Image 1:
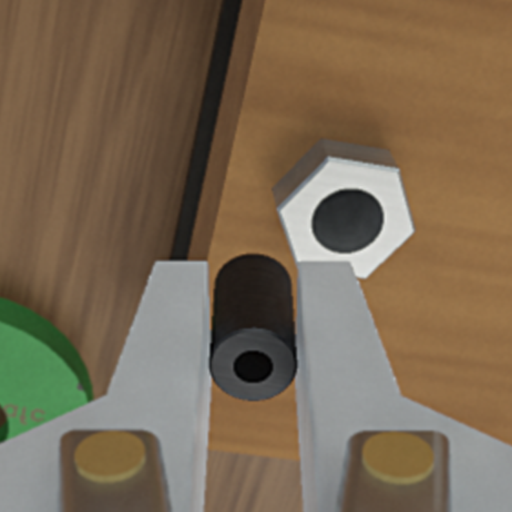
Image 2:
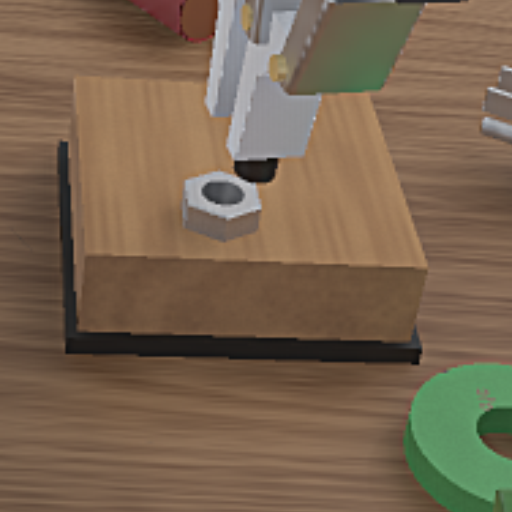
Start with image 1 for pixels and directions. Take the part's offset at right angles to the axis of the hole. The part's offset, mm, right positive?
-12.4 mm
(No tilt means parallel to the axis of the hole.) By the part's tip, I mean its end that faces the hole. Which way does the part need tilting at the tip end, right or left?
Left
